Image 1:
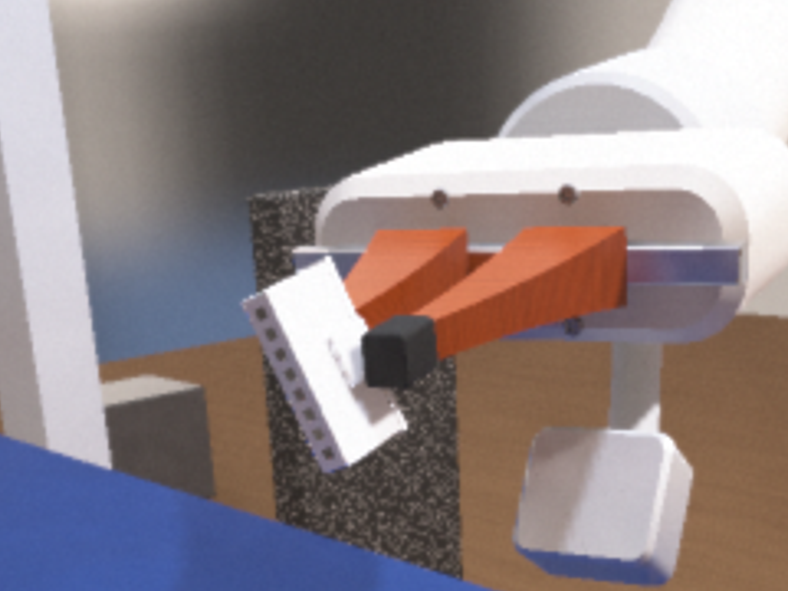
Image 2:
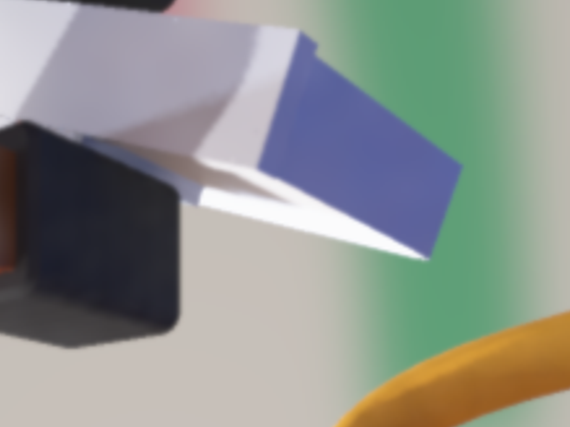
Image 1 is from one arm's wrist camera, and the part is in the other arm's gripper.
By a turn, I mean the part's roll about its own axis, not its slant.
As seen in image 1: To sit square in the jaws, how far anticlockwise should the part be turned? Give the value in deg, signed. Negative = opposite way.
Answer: -21.9
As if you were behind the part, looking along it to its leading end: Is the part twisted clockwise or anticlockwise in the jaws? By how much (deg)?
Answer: clockwise, 21.9°
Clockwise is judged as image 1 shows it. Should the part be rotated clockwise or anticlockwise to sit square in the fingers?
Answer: clockwise
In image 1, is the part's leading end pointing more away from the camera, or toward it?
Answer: toward
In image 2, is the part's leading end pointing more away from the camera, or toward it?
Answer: away
